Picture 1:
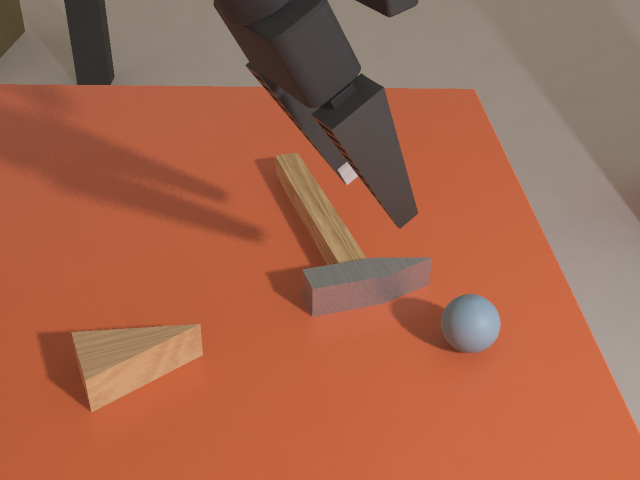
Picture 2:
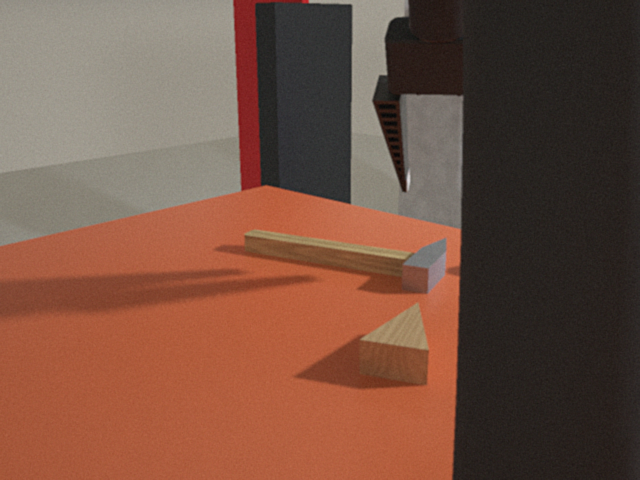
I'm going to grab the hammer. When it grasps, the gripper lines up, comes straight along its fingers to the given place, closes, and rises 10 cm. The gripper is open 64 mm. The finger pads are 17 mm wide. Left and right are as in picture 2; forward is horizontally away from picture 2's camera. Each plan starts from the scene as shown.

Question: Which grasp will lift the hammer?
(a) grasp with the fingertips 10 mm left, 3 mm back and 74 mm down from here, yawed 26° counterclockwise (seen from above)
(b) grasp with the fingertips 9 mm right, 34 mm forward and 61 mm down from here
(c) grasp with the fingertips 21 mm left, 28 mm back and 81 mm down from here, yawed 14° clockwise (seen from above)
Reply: (c)

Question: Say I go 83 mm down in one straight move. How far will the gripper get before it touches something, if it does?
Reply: About 70 mm

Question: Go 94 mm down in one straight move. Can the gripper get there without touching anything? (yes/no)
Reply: no

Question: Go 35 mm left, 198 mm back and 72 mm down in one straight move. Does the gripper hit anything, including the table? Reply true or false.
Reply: true
